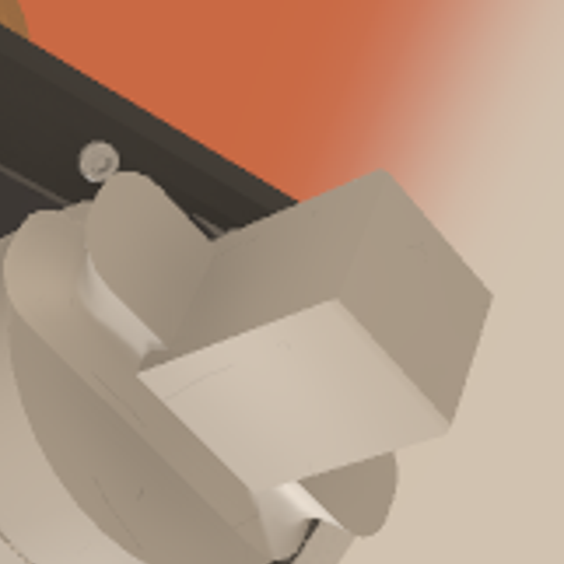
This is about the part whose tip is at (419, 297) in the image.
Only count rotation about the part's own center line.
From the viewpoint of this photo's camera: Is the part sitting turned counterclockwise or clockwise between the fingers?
Clockwise
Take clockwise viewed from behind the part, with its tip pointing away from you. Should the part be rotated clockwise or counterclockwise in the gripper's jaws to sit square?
Clockwise
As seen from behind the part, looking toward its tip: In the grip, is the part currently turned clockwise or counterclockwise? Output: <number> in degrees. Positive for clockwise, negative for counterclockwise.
-17
